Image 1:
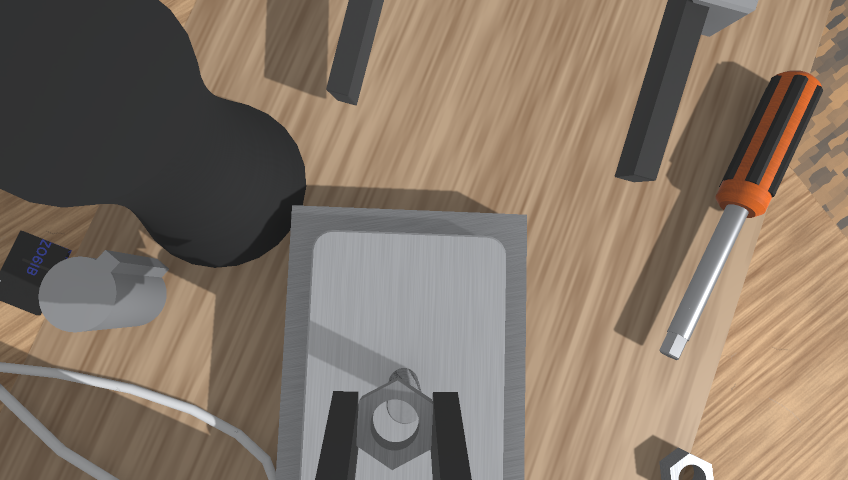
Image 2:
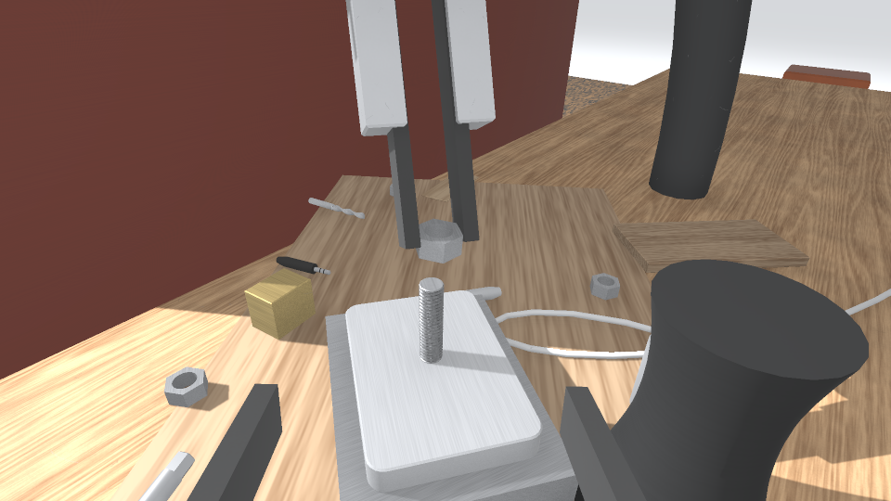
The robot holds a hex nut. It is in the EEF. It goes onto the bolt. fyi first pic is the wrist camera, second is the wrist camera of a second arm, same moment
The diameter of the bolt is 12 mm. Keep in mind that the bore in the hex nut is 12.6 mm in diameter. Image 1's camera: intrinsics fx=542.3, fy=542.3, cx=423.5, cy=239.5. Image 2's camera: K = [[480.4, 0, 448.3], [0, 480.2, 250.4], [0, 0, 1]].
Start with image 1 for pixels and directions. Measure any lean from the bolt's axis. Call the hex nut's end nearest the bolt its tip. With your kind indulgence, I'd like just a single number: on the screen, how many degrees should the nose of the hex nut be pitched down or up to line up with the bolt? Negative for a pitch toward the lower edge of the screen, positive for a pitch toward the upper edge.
+3°
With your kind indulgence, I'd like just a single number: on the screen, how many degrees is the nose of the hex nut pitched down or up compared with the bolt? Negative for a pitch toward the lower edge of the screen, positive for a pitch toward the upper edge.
-3°
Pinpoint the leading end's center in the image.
(395, 418)
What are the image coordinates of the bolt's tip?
(405, 405)
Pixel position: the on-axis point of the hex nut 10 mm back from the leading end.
(394, 424)
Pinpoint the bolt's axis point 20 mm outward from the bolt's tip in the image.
(406, 419)
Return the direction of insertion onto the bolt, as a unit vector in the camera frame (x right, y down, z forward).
[-0.05, 0.11, 0.99]
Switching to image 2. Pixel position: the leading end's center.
(437, 250)
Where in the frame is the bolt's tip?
(431, 283)
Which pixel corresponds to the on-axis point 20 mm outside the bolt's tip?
(431, 246)
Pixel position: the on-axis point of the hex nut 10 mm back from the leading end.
(438, 231)
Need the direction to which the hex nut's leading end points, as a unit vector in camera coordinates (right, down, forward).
[-0.06, 0.84, 0.54]
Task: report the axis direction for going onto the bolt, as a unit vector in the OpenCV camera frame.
[-0.02, 0.86, 0.51]
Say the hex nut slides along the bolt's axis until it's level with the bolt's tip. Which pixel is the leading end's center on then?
(437, 282)
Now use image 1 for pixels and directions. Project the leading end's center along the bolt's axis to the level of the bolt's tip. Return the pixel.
(396, 405)
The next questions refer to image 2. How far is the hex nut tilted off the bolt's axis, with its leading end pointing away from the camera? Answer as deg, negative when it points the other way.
2
